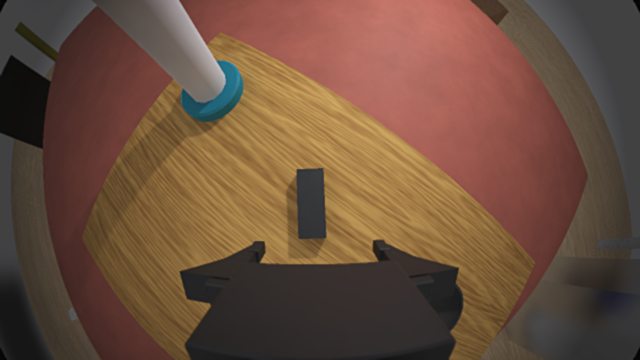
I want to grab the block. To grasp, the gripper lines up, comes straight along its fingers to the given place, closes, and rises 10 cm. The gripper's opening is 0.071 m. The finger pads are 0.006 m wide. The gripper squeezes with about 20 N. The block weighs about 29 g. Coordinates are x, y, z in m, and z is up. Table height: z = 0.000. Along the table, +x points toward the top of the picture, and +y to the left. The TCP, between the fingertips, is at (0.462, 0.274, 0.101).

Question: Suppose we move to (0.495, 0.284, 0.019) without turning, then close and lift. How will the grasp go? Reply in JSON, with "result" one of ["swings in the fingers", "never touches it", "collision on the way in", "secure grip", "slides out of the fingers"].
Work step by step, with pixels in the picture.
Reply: Open fingertips: (275, 205) and (344, 204)
Their height above the table: 0.019 m
Way in: clear.
Between the pads: nothing. They close 0.004 m short of it.
Answer: {"result": "never touches it"}
